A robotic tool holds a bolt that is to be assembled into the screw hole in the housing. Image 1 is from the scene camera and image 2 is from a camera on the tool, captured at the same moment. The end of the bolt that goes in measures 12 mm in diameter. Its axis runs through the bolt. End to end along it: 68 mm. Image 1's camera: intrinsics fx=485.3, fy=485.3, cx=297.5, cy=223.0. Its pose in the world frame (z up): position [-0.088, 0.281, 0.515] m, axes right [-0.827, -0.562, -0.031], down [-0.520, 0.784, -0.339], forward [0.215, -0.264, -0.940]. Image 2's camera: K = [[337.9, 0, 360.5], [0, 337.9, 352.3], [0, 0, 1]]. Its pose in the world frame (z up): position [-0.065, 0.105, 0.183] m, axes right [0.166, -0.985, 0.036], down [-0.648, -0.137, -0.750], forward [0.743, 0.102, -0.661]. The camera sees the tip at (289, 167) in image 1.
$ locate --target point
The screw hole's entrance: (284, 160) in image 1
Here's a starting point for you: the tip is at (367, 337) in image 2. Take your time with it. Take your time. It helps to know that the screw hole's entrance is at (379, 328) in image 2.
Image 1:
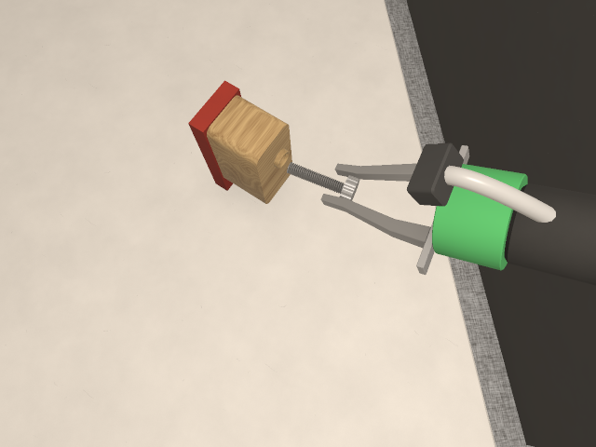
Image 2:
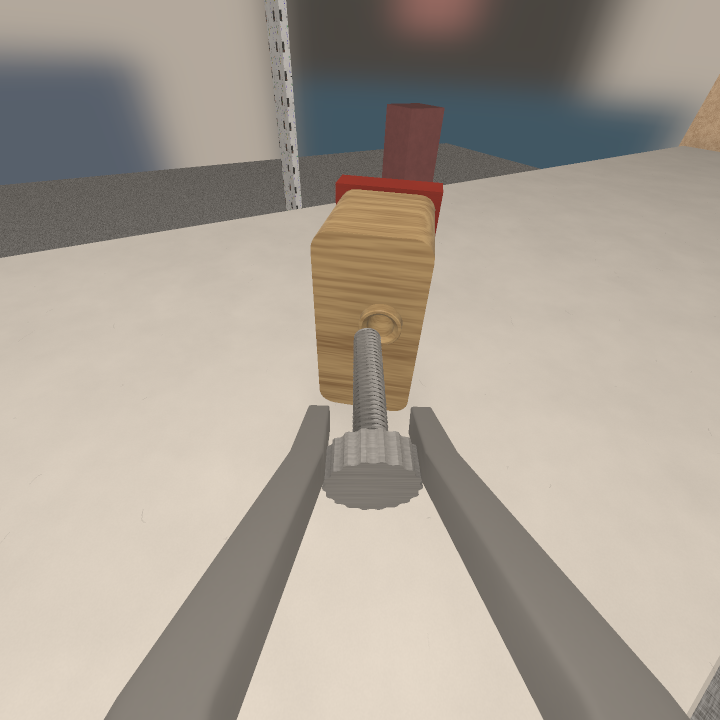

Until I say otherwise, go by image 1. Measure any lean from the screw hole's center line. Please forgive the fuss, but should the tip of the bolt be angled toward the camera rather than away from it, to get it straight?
No

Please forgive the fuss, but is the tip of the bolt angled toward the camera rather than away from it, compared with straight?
Yes
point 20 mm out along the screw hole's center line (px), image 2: (373, 357)
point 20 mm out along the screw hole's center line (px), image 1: (300, 170)
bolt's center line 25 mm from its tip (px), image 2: (368, 379)

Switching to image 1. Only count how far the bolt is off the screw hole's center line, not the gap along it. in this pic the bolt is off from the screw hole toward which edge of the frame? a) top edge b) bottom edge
b

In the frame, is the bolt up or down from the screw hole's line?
It's down from the line in the frame.
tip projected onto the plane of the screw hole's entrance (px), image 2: (370, 325)

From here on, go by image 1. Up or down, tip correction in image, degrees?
Up 9°

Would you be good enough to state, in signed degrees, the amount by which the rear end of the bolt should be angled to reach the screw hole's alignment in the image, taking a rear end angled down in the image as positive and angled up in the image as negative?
+9°
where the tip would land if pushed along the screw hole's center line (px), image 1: (281, 162)
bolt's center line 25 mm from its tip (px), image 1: (312, 176)

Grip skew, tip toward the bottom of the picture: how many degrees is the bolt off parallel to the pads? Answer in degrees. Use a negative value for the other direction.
0

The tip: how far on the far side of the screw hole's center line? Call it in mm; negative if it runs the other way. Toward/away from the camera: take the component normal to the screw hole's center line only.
-2.8
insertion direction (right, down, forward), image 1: [-0.83, -0.52, 0.21]
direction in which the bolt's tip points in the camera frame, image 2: [-0.01, -0.67, 0.74]
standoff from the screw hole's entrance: 9.2 mm

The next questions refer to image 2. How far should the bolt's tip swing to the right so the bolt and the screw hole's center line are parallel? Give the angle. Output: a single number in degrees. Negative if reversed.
10

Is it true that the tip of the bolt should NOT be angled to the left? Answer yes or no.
yes
